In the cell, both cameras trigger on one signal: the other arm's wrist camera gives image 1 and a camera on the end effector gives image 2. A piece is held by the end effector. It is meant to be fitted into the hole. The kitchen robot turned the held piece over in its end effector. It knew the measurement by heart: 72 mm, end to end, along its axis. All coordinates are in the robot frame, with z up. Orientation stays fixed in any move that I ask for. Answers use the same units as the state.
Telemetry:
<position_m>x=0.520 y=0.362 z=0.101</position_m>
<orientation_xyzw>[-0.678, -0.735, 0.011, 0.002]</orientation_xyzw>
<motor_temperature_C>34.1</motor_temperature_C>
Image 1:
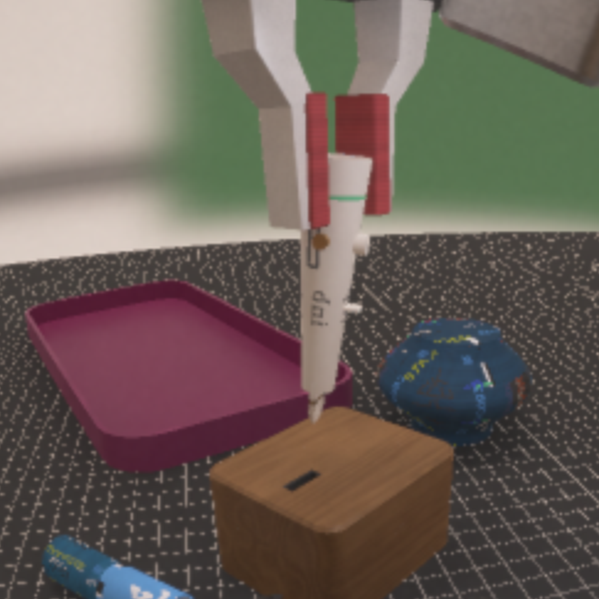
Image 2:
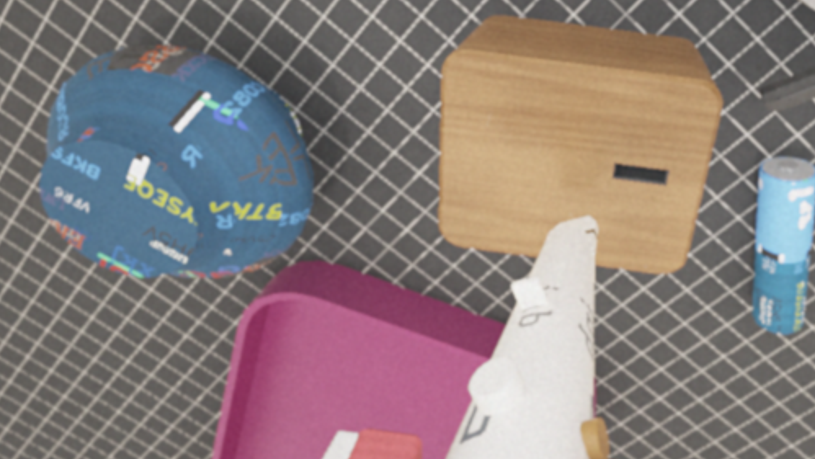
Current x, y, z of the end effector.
x=0.520 y=0.362 z=0.101
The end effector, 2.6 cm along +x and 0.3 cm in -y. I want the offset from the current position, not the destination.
x=0.026 y=-0.003 z=0.000
